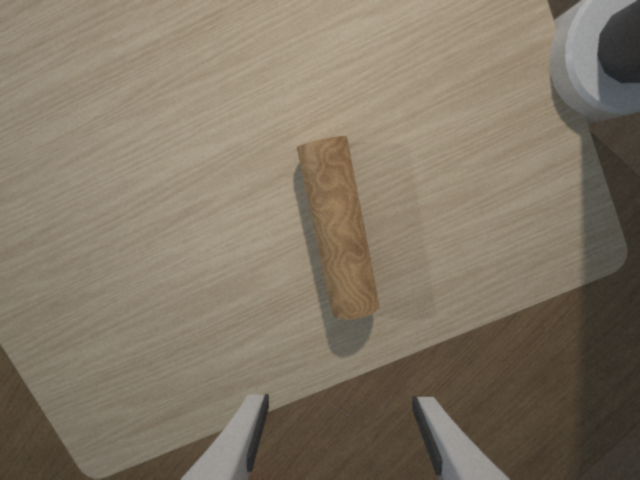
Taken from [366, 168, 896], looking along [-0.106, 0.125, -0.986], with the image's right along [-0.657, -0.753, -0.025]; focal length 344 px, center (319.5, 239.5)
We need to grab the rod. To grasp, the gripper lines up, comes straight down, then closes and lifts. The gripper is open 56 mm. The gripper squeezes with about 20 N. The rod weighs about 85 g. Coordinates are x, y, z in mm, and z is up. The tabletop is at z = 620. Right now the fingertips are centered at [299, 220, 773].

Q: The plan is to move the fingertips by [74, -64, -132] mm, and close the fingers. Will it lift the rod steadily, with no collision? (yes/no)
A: yes

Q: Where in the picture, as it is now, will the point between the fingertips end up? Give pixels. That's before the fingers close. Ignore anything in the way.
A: [334, 164]

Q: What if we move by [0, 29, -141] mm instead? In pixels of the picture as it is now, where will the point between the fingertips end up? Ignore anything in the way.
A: [306, 313]

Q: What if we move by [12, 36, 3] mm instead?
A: [251, 438]
